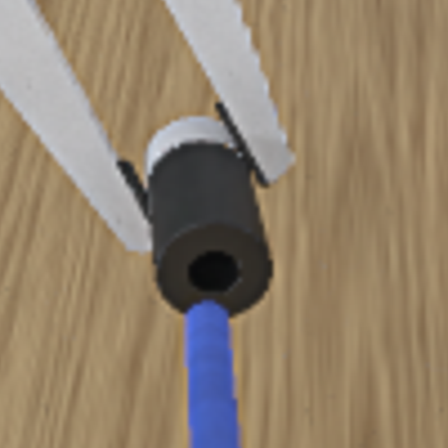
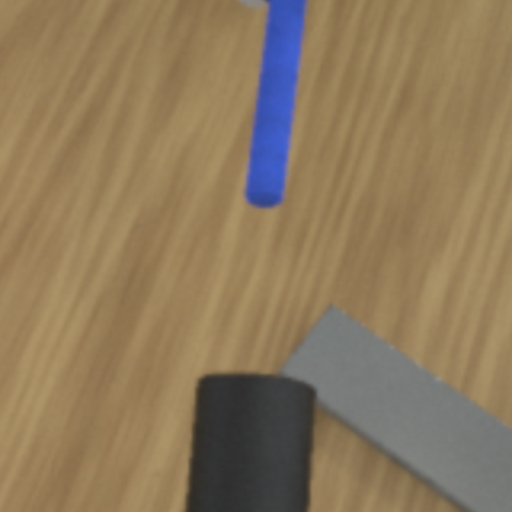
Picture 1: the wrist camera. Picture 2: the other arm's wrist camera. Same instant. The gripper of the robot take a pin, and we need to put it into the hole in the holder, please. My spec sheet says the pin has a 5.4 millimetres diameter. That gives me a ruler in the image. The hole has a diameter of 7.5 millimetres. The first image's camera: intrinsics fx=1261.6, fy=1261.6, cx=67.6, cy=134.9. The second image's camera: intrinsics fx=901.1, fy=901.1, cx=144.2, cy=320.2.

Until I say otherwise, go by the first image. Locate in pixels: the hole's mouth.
(214, 273)
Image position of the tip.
(207, 317)
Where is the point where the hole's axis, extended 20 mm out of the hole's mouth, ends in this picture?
(227, 355)
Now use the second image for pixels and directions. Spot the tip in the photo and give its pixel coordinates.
(262, 203)
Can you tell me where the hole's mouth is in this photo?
(256, 384)
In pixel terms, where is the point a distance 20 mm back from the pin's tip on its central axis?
(278, 74)
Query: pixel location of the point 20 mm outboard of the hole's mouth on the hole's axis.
(266, 253)
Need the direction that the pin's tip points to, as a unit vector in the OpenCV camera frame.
[-0.14, 0.97, -0.21]
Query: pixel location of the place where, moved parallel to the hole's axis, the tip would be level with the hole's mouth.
(249, 370)
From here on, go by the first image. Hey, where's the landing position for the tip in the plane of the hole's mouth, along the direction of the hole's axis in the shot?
(192, 219)
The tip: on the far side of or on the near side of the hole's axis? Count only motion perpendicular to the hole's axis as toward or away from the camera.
near side
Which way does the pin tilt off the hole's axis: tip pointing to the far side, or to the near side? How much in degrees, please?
1° to the far side
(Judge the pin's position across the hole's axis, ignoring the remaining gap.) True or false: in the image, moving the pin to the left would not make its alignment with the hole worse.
False
